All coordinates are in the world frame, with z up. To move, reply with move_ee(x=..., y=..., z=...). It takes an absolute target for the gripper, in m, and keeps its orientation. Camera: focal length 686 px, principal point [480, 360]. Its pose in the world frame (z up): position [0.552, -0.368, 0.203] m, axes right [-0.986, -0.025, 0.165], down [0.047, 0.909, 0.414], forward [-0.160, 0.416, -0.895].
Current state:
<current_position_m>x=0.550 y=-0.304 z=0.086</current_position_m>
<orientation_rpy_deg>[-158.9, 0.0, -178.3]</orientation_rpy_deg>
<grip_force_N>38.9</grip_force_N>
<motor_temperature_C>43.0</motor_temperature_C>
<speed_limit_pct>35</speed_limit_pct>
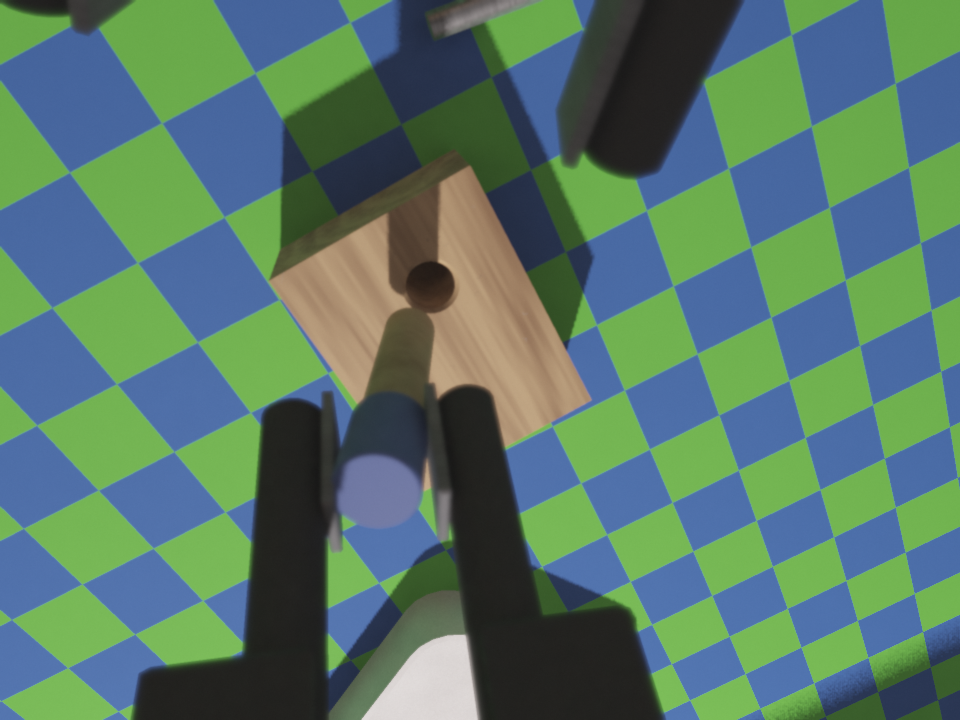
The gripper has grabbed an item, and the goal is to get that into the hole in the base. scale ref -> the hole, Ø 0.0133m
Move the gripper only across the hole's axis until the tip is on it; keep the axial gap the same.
move_ee(x=0.544, y=-0.312, z=0.086)
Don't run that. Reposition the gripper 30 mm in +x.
move_ee(x=0.580, y=-0.304, z=0.086)
